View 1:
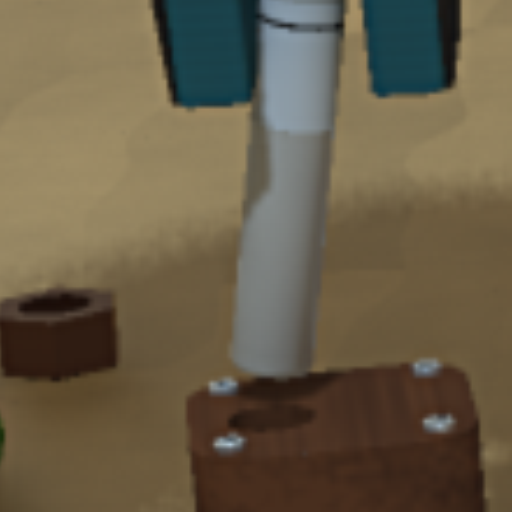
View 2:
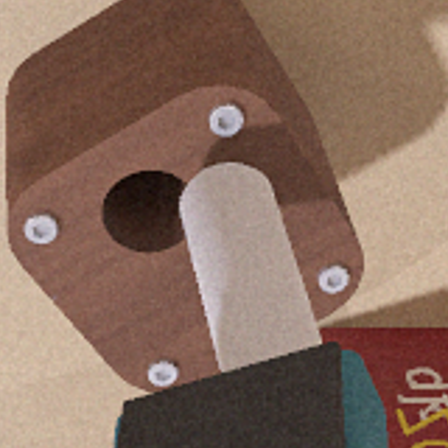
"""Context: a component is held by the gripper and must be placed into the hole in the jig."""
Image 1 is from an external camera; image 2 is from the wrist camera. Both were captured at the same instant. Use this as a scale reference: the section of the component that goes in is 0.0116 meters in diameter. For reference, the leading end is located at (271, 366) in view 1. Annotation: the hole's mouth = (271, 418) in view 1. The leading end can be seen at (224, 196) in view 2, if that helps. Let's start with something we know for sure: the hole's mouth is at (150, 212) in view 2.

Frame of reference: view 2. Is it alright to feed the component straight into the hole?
No. Swing the component's back end 2° to the left and 10° nearer to the camera, pivoting on its leading end. Move the component 9.4 mm to the left and 3.0 mm further from the camera. Then guide it straight in.
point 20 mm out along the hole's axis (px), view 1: (257, 277)
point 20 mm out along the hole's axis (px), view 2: (165, 304)
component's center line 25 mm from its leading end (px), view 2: (267, 343)
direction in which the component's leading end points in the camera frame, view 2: [-0.22, -0.74, 0.63]
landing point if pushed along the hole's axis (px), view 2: (220, 177)
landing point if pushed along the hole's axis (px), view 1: (274, 397)
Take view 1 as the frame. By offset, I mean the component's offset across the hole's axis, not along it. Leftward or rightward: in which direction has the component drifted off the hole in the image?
Rightward
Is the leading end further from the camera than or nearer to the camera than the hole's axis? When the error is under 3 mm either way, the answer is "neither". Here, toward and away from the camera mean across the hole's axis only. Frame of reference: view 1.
further
